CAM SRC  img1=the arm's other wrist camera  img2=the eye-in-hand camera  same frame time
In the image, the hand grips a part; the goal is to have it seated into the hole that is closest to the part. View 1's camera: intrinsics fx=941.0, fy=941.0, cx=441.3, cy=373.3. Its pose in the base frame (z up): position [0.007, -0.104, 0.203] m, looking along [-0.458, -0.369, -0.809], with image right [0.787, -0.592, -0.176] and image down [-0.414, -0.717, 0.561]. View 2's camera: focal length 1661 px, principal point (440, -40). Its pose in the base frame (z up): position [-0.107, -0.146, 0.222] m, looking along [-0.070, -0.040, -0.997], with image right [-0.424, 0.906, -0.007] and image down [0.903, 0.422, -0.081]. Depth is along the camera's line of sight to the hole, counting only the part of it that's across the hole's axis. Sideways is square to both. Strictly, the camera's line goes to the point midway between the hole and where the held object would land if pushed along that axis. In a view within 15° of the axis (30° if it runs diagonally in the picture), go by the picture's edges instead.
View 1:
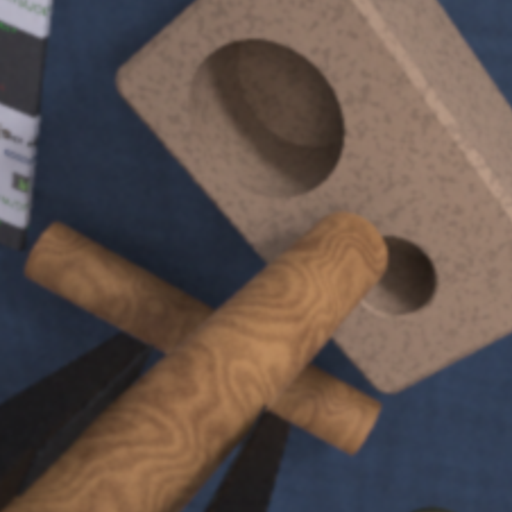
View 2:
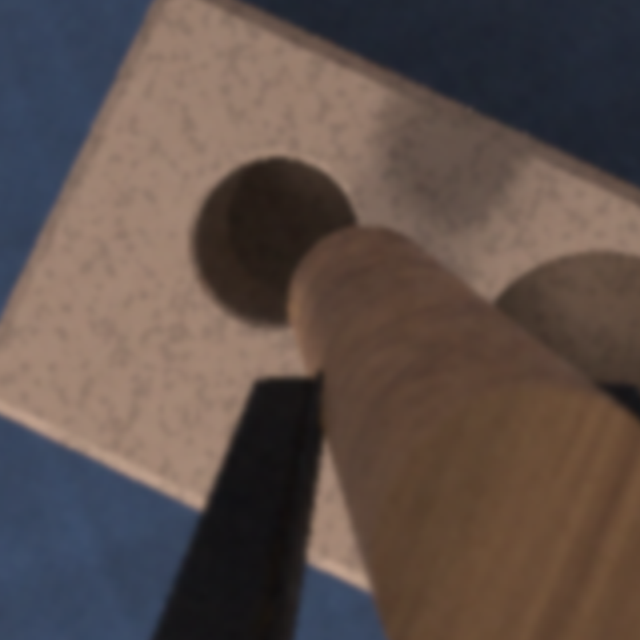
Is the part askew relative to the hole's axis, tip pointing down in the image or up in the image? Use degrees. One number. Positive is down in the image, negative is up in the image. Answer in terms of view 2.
0

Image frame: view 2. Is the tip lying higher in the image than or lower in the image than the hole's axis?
Lower

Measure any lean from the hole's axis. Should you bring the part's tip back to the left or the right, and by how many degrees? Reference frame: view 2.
The right, 8°
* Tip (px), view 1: (347, 251)
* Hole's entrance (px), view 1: (391, 278)
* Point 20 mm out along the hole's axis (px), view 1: (369, 327)
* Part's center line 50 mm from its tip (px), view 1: (227, 374)
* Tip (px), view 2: (366, 303)
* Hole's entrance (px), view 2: (276, 240)
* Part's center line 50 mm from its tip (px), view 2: (422, 386)
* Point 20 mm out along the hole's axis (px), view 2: (255, 257)
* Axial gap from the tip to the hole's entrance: 8.9 mm
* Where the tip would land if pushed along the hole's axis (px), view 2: (370, 293)
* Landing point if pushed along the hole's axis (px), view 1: (359, 231)

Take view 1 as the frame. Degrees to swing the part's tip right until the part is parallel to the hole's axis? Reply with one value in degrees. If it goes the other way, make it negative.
-8
